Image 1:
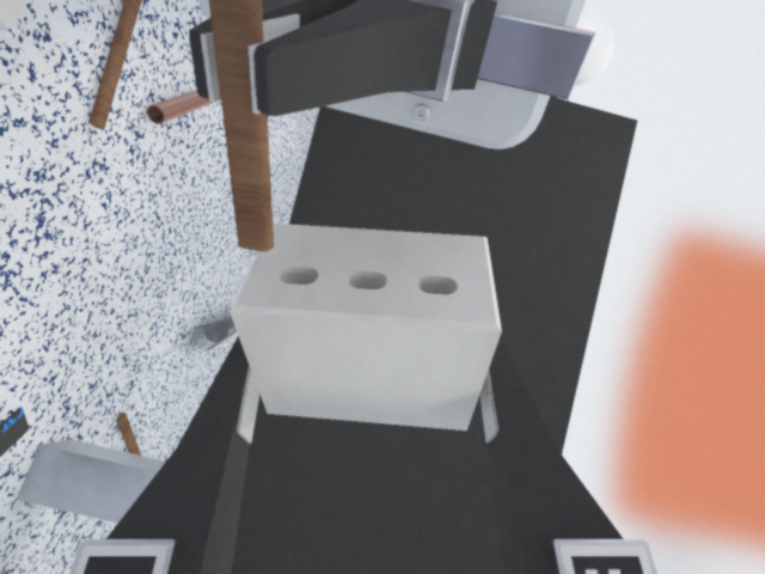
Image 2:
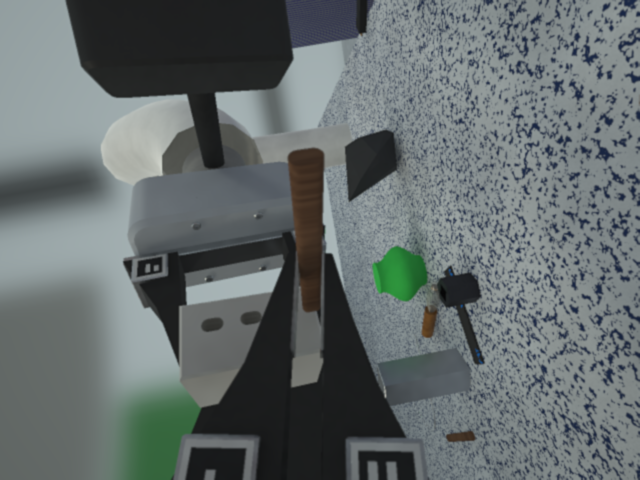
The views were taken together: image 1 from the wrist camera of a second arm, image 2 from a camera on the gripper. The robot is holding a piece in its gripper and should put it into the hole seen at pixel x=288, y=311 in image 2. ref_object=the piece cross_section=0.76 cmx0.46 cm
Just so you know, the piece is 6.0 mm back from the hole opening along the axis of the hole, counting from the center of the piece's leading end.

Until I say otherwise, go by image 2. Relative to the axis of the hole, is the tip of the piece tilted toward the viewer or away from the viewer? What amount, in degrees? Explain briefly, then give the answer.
If it were straight, the piece would be seen about 27° from end-on
It's seen about 21° from end-on
Its back end leans 27 - 21 = 6° toward the viewer, so its tip points away from the viewer
Answer: Away, 6°

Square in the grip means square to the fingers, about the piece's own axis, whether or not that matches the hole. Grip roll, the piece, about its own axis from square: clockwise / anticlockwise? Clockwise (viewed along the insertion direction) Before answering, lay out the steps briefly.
Across its tip, its midline runs from [302, 308] to [320, 304]
Square in the fingers, that would run from [302, 306] to [320, 306]
So it's rolled about 12° anticlockwise
Answer: Anticlockwise

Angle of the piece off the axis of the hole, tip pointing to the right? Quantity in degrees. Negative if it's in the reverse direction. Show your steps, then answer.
Tip at [311, 306]
50 mm back along its center line: [309, 240]
If it were straight, that would be at [325, 227]
The difference has a component of 14.5 px to the left
At about 3.49 px/mm, that's 14.5 / 3.49 = 4.2 mm
Its back end leans asin(4.2 / 50) = 5° that way, so its tip points to the right
Answer: 5
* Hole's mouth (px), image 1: [298, 275]
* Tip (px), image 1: [256, 244]
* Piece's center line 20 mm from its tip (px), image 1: [248, 155]
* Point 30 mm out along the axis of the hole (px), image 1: [276, 145]
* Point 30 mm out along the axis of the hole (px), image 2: [290, 273]
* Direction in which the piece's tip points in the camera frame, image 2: [-0.01, 0.53, 0.85]
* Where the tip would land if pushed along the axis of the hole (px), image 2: [310, 313]
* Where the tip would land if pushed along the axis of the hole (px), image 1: [261, 265]
